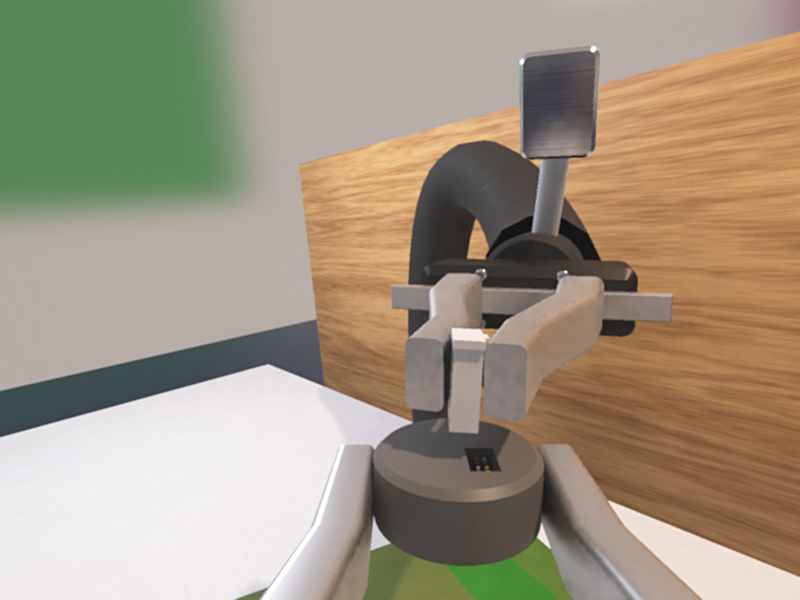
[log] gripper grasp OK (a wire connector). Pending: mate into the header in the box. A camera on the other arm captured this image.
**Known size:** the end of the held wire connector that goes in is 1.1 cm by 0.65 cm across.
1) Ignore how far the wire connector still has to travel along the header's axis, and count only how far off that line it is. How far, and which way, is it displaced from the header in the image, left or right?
4.8 mm left
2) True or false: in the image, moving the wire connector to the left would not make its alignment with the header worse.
False
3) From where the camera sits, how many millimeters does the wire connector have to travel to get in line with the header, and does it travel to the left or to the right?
4.8 mm, to the right
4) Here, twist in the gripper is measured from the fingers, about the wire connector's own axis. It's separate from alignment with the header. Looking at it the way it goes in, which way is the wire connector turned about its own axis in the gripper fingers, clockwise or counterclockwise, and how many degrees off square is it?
16° counterclockwise
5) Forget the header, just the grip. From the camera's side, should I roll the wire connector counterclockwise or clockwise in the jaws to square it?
clockwise
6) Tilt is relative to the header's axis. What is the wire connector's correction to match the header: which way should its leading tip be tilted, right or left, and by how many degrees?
Right, 3 degrees
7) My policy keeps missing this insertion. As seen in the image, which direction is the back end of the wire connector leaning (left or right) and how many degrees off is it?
Right, 3 degrees
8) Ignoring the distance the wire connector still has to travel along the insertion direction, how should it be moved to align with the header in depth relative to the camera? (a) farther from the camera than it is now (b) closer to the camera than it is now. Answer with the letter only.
b
